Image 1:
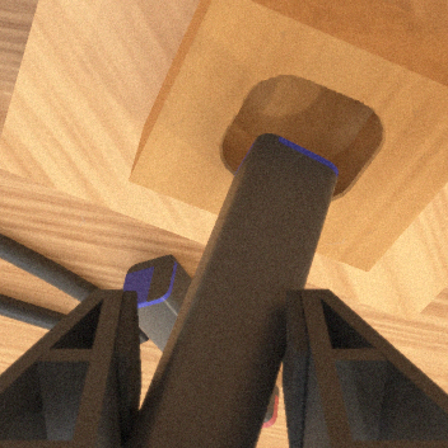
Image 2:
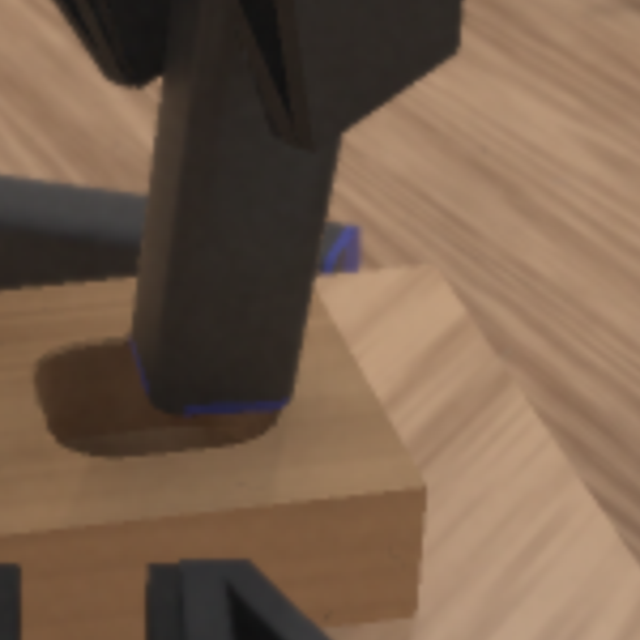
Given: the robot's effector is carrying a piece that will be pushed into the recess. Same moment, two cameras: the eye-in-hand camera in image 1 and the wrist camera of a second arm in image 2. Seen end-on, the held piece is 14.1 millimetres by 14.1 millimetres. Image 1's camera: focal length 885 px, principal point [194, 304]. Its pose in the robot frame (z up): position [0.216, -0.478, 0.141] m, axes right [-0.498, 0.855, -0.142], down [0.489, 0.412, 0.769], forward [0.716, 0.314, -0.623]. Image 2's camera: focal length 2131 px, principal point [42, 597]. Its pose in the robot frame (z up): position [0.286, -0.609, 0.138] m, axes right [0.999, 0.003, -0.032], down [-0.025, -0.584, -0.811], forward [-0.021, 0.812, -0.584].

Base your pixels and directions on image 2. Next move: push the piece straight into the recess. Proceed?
Not yet. Tilt the piece's back end 6.4 degrees to the left and 6.8 degrees further from the camera, pivoting on its leading end. Shift the piece 5 mm to the left. Then slide it straight in.

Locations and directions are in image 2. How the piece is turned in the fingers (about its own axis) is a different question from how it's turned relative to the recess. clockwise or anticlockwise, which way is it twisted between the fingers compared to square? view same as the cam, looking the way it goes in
clockwise
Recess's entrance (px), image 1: [300, 144]
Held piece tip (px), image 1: [285, 175]
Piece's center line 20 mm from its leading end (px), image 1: [252, 268]
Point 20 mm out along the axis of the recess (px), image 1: [290, 237]
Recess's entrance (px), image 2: [153, 391]
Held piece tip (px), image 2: [209, 369]
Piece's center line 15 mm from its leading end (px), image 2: [230, 237]
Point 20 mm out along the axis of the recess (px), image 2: [152, 199]
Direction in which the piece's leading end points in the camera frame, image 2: [-0.07, 0.73, 0.68]
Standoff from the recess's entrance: 2 mm
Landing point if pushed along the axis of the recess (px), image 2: [209, 383]
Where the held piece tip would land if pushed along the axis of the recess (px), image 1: [286, 169]

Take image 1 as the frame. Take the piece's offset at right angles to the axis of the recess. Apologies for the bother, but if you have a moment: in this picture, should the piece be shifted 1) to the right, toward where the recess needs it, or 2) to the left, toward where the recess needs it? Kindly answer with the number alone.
1

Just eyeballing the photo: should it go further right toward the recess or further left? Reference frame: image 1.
It should go further right.

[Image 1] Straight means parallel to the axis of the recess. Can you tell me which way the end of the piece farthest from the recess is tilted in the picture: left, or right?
Left

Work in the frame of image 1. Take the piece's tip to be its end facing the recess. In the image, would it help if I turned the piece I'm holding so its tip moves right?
No
